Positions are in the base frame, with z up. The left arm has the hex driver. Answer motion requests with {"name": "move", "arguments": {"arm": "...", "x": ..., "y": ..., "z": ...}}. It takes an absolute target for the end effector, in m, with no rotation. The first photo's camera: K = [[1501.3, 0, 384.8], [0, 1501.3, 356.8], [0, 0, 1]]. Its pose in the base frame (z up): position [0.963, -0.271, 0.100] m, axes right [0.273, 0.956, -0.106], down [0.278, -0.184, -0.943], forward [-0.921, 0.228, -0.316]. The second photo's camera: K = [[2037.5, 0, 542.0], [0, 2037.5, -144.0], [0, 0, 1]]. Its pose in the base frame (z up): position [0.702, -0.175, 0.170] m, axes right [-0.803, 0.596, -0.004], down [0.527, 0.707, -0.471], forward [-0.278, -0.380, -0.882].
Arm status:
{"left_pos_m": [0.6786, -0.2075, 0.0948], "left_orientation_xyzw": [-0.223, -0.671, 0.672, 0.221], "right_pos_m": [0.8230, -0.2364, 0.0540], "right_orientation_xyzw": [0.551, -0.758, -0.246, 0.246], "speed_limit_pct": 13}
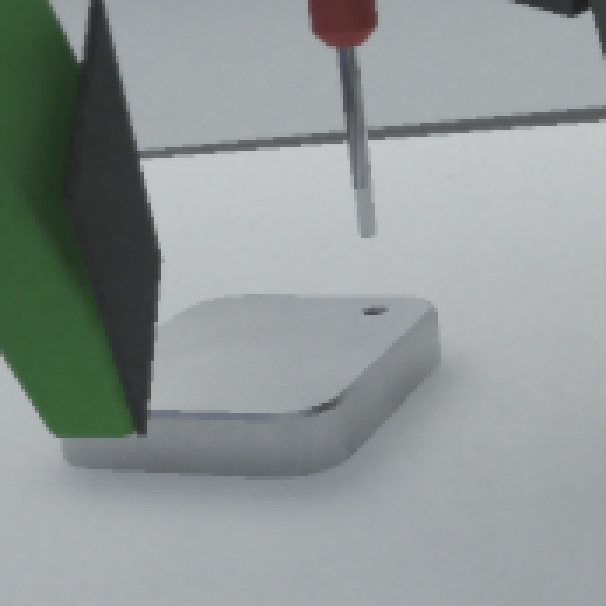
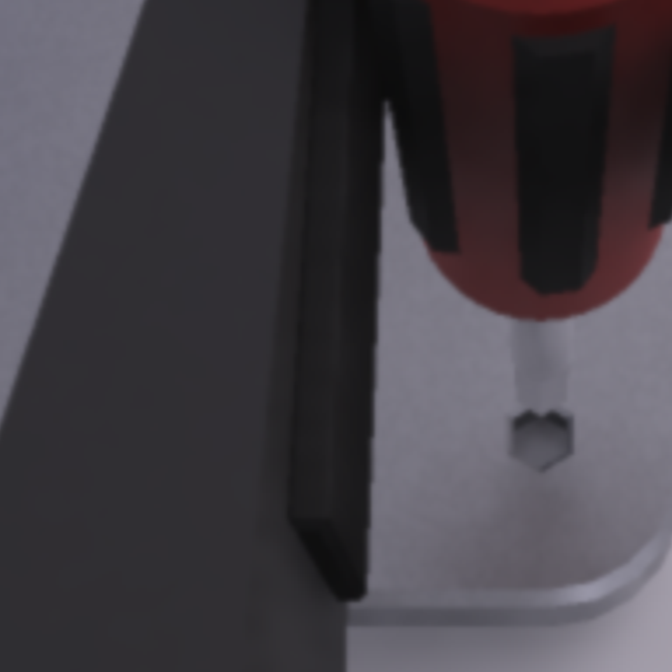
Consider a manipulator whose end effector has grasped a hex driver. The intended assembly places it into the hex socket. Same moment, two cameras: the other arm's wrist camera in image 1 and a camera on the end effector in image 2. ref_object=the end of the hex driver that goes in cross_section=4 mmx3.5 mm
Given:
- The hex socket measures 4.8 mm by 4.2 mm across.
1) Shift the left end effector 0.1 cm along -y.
{"name": "move", "arguments": {"arm": "left", "x": 0.6786, "y": -0.2085, "z": 0.0948}}
